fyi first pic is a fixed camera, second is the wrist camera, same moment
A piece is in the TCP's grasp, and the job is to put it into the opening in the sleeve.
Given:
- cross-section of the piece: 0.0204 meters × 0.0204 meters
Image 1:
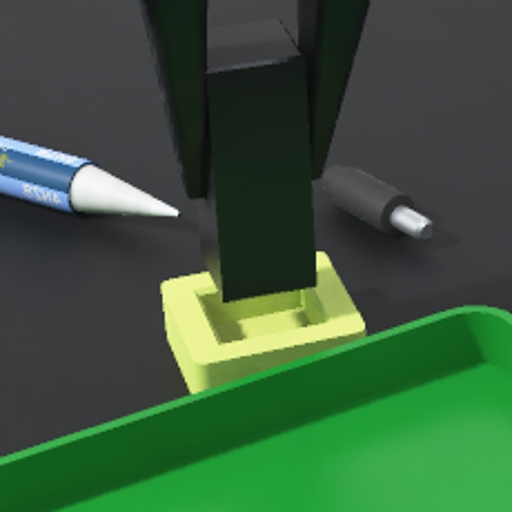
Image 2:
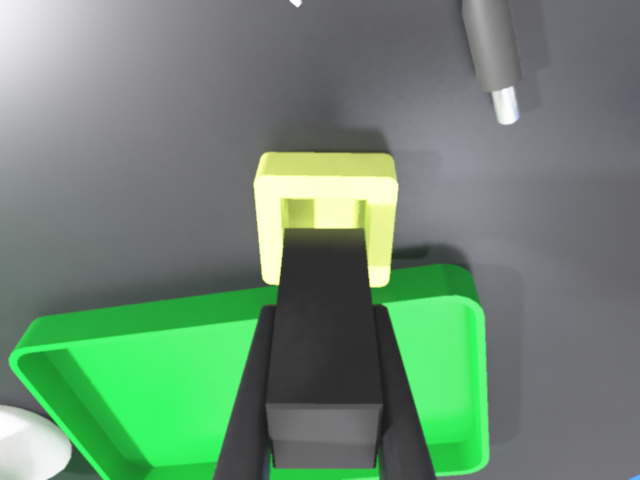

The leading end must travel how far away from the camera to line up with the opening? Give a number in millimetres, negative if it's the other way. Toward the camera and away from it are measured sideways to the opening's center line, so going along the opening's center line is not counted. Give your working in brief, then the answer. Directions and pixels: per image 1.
Image 1: leading end at (259, 274), opening at (261, 305)
Image 2: leading end at (324, 257), opening at (325, 235)
Let g be the gap along the axis, d the offset away from image 1's camera, and s the offset to the right in image 1
s ≈ 0.1 mm
In image 1 it looks 6.8 mm out along the axis: 0.86 g + 0.51 d = 6.8
In image 2 it looks 6.0 mm out along the axis: 0.59 g - 0.8 d + 0.12 s = 6.0
Solving: g = 8.6 mm, d = -1.2 mm
So: 1.2
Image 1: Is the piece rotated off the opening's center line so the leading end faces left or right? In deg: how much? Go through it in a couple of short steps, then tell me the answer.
Leading end at (259, 274)
50 mm back along its center line: (245, 61)
If it were straight, that would be at (237, 62)
The difference has a component of 7.8 px right
At about 4.93 px/mm, that's 7.8 / 4.93 = 1.6 mm
Its rear end leans asin(1.6 / 50) = 2° that way, so its leading end points left
So: left, 2 deg
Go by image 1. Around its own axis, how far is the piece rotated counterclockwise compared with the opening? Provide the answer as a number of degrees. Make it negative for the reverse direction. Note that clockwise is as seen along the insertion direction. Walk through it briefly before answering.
Across its leading end, its midline runs from (215, 281) to (302, 266)
Matched to the opening, that would run from (215, 281) to (302, 266)
So it's rolled about 0°
So: 0
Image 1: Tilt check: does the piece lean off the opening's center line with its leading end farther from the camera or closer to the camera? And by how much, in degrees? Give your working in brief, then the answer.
Leading end at (259, 274)
50 mm back along its center line: (245, 61)
If it were straight, that would be at (237, 62)
The difference has a component of 0.7 px farther from the camera
At about 2.1 px/mm, that's 0.7 / 2.1 = 0.3 mm
Its rear end leans asin(0.3 / 50) = 0° that way
So: 0 deg
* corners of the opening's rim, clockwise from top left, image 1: (199, 291), (299, 271), (325, 320), (222, 341)
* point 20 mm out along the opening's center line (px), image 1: (253, 224)
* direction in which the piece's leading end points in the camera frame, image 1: [-0.01, 0.88, 0.48]
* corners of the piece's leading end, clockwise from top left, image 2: (287, 228), (361, 228), (358, 284), (290, 284)
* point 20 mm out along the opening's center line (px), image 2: (323, 282)
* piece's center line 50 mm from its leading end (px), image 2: (324, 421)
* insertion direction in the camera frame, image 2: [0.04, -0.60, 0.80]
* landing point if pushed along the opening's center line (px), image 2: (325, 238)
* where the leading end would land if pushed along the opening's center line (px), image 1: (262, 308)
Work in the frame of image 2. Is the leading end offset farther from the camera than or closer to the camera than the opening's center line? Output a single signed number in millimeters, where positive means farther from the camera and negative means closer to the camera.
1.2
